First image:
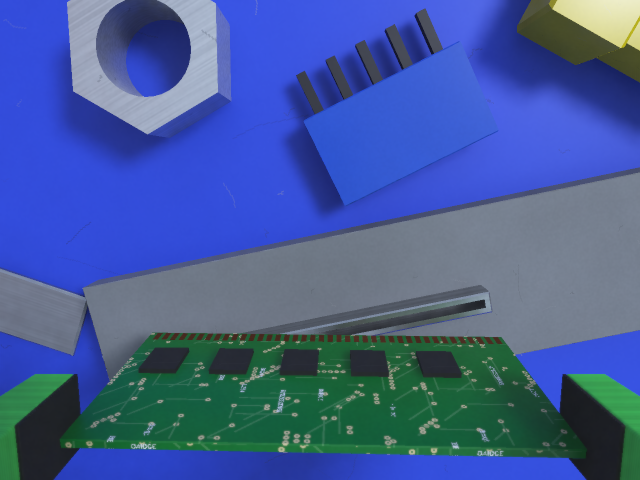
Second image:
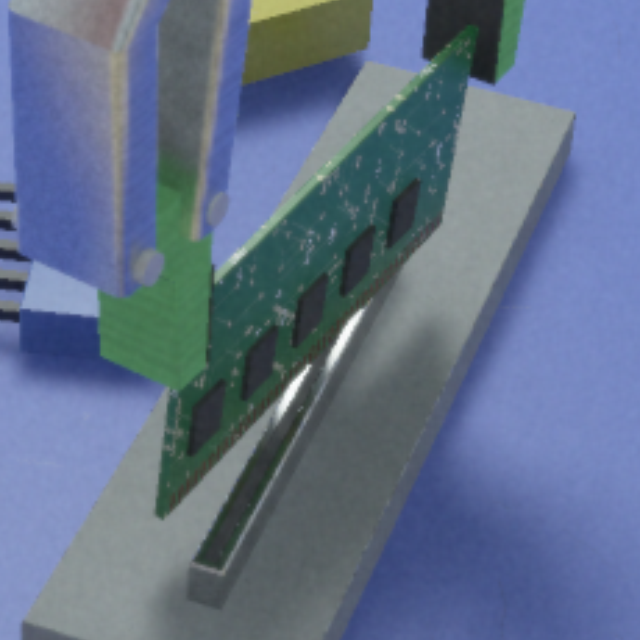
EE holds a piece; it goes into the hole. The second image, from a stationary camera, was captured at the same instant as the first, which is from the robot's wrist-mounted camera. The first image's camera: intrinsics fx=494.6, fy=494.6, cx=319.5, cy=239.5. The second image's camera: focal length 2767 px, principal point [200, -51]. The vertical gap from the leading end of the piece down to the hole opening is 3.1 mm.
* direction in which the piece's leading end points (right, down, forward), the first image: [0.03, -0.23, 0.97]
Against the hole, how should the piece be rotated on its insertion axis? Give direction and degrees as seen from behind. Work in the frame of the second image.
Anticlockwise 11.9°
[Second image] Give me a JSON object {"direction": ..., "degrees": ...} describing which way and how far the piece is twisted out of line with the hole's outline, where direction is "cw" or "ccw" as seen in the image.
{"direction": "cw", "degrees": 11.9}
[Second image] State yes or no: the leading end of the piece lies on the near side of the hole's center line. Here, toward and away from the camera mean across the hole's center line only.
no
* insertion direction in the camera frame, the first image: [0.00, -0.16, 0.99]
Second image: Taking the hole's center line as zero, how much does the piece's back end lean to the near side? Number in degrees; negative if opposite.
+3.8
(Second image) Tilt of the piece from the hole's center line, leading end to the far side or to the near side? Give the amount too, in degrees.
far side, 3.8 degrees
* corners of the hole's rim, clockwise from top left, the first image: [156, 365], [478, 300], [480, 308], [158, 373]
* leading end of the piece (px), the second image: [307, 361]
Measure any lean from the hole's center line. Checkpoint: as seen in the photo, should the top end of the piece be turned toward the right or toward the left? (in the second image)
left
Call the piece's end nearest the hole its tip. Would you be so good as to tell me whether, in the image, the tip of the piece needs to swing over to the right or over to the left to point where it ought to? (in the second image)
It needs to swing 3.1° over to the right.
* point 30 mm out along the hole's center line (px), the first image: [315, 395]
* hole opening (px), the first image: [316, 337]
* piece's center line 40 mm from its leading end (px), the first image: [318, 446]
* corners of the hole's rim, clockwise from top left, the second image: [379, 239], [391, 242], [220, 557], [206, 552]
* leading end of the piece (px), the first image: [324, 337]
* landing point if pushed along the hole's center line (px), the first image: [324, 333]
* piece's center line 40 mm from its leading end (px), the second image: [338, 160]
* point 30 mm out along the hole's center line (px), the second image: [318, 228]
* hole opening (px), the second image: [305, 386]
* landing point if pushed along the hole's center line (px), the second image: [306, 376]
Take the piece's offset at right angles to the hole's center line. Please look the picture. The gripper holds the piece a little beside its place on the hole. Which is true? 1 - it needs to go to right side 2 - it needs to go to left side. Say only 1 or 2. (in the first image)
2
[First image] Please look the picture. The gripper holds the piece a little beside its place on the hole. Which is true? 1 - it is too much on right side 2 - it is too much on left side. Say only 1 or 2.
1
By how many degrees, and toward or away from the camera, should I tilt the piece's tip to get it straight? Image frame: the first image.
4.5 degrees, away from the camera.
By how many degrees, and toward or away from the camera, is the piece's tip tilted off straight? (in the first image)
4.5 degrees, toward the camera.
